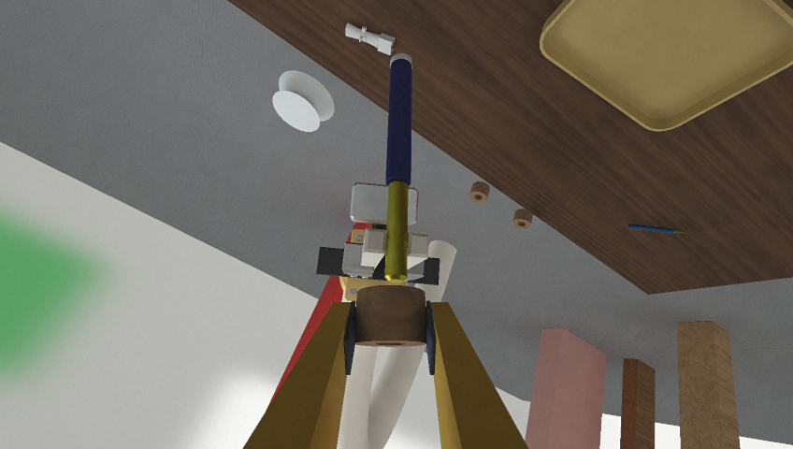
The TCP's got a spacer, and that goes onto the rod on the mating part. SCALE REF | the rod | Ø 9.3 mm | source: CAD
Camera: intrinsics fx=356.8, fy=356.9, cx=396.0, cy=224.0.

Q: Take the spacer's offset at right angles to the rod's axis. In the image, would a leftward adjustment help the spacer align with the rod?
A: No
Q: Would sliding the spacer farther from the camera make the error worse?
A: No
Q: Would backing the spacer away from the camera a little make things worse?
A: No
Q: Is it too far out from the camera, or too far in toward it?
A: Too far in toward the camera, 11.9 mm.
